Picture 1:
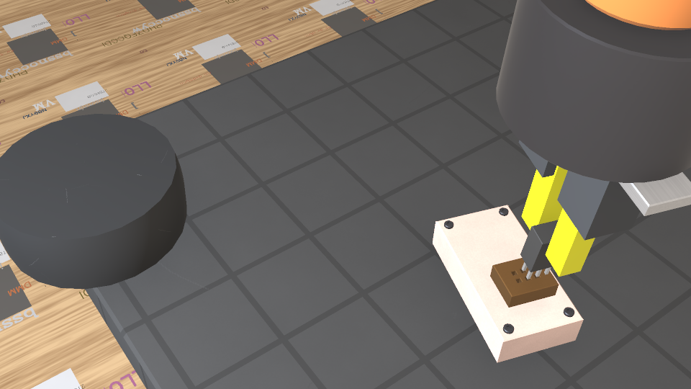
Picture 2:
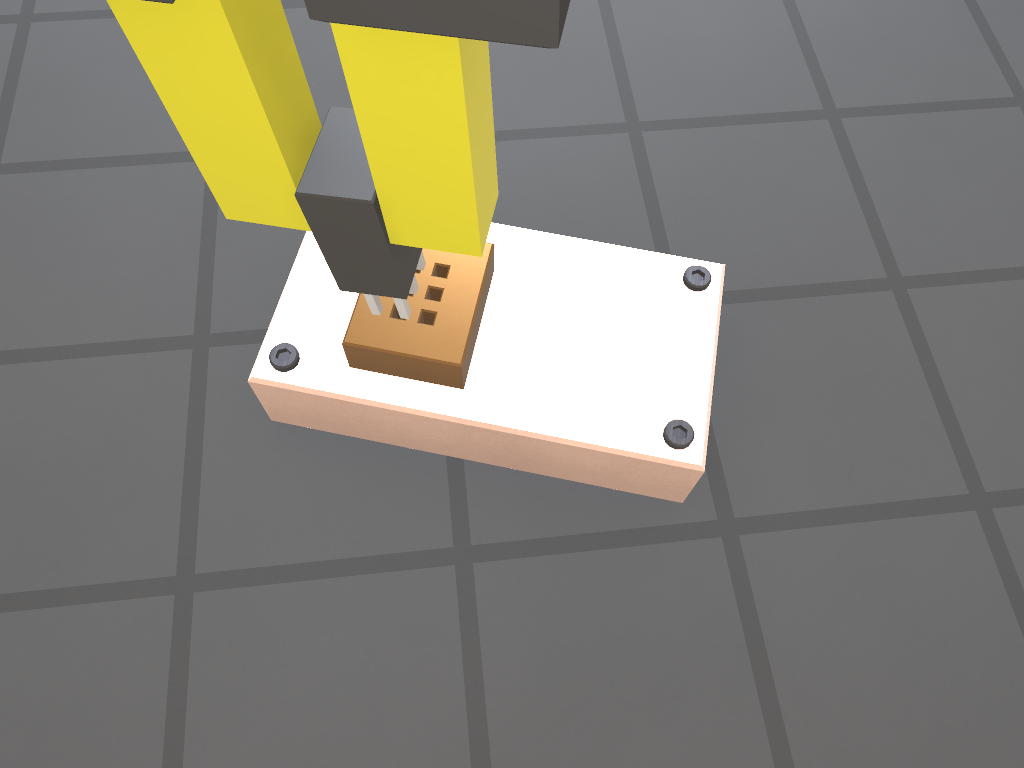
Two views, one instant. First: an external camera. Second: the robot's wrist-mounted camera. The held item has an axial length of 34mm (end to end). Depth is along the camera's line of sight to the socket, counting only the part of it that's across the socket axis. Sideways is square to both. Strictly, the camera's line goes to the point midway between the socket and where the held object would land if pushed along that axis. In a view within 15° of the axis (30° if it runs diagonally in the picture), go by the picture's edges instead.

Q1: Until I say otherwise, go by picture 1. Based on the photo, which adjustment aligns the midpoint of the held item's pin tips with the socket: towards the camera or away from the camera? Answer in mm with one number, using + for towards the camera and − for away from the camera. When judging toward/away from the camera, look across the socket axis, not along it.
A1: 0
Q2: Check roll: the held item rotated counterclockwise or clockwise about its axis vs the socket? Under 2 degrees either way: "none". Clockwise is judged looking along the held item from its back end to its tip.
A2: none
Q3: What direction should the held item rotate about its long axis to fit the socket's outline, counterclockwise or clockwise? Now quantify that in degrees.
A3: 0 degrees
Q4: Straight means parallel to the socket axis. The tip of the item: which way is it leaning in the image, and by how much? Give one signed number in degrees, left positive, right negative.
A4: 4°
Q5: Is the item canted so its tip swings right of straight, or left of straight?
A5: Left
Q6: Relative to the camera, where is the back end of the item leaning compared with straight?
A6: Toward the camera
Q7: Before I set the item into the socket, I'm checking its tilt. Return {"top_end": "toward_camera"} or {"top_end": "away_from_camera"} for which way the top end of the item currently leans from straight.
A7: {"top_end": "toward_camera"}
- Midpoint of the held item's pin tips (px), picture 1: (534, 271)
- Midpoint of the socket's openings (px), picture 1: (525, 274)
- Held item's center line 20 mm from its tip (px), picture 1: (544, 248)
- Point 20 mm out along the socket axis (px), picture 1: (533, 248)
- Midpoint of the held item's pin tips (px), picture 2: (399, 288)
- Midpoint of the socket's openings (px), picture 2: (420, 291)
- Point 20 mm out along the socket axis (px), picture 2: (411, 222)
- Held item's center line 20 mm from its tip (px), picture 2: (373, 215)
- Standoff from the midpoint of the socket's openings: 4 mm
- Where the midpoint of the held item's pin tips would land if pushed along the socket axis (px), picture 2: (401, 301)
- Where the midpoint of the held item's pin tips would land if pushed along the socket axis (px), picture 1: (533, 276)
